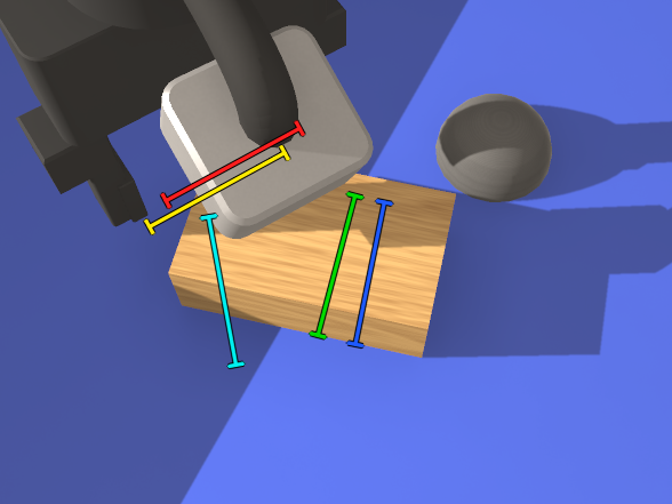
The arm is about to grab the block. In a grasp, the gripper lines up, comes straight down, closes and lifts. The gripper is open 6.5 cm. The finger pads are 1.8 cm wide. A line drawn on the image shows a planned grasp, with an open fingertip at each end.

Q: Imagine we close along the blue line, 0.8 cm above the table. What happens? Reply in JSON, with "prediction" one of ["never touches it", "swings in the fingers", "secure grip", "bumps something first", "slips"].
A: {"prediction": "secure grip"}
